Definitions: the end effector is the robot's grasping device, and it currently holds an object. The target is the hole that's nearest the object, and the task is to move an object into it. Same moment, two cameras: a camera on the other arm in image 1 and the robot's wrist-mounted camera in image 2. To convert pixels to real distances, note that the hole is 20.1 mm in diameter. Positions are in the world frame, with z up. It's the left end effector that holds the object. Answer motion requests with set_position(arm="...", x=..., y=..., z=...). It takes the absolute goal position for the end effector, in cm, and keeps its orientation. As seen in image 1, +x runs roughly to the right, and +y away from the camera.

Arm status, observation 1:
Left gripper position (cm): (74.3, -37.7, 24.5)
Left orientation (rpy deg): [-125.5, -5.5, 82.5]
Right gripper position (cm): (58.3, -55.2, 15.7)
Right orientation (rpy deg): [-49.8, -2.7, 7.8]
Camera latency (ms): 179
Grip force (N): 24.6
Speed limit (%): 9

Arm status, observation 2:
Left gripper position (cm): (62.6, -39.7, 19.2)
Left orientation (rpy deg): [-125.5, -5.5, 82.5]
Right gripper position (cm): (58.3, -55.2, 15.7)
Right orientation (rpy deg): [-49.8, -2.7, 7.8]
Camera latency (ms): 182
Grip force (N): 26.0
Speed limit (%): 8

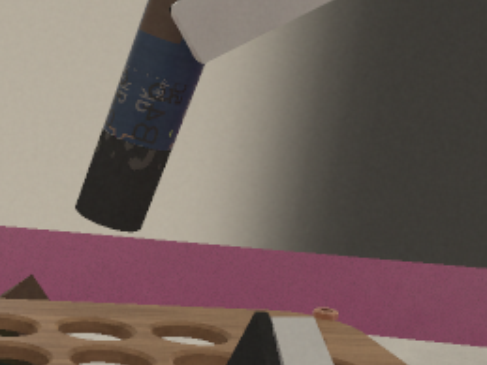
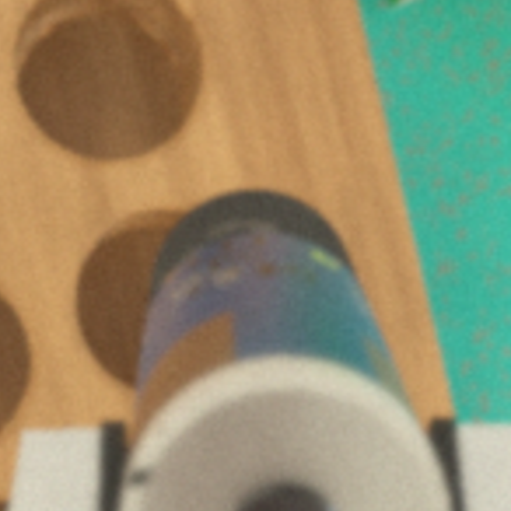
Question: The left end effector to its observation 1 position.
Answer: set_position(arm="left", x=74.3, y=-37.7, z=24.5)
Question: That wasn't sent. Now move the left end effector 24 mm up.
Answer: set_position(arm="left", x=62.6, y=-39.7, z=21.6)
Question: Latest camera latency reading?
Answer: 182 ms
